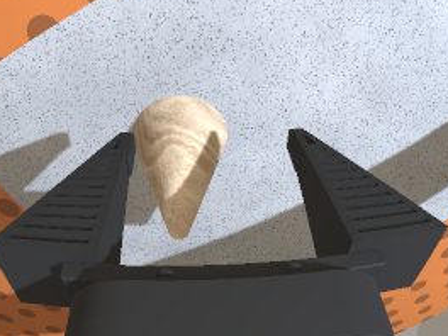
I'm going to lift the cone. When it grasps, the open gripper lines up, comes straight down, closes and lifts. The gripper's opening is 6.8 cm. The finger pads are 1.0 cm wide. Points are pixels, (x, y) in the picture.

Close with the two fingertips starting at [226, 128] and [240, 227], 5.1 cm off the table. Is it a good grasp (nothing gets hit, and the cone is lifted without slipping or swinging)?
No
